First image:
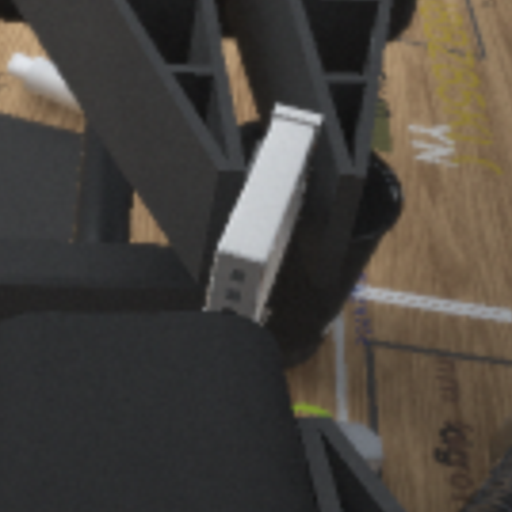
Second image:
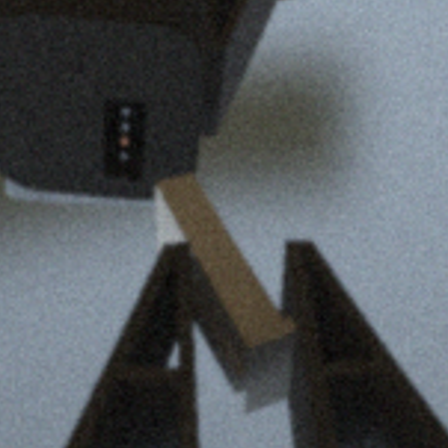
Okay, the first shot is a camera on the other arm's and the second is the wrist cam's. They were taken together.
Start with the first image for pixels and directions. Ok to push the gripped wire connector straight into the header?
No. Tilt the gripped wire connector's tail end 22° left and 3° toward the camera, pivoting on its tip. Turn it 4° clockwise, as seen from its tail end. Shift the gripped wire connector 7.6 mm left and 1.6 mm away from the camera. Then push it straight in.

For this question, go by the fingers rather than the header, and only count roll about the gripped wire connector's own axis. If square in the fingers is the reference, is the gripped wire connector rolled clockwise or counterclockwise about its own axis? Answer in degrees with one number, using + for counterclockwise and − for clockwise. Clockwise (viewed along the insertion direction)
0
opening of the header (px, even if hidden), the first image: (170, 396)
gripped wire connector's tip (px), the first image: (231, 304)
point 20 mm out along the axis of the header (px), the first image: (156, 271)
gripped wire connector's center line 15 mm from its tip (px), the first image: (263, 224)
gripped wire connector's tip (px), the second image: (174, 212)
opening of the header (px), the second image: (124, 141)
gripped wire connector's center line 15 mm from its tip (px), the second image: (220, 293)
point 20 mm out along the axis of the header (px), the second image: (117, 245)
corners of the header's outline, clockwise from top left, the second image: (104, 99), (147, 103), (142, 180), (102, 176)
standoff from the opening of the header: 10.9 mm
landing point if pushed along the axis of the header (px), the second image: (174, 159)
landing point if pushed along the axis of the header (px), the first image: (244, 375)
